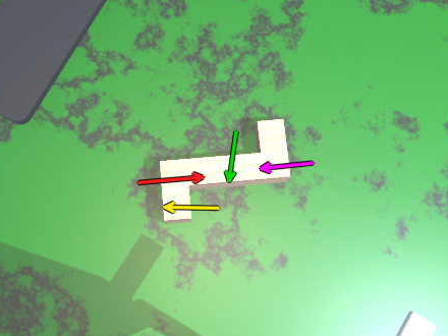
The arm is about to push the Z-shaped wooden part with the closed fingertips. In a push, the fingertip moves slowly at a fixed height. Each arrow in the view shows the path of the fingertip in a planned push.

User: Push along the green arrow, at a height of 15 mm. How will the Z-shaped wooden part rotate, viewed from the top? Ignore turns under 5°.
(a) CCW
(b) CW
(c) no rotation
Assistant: b
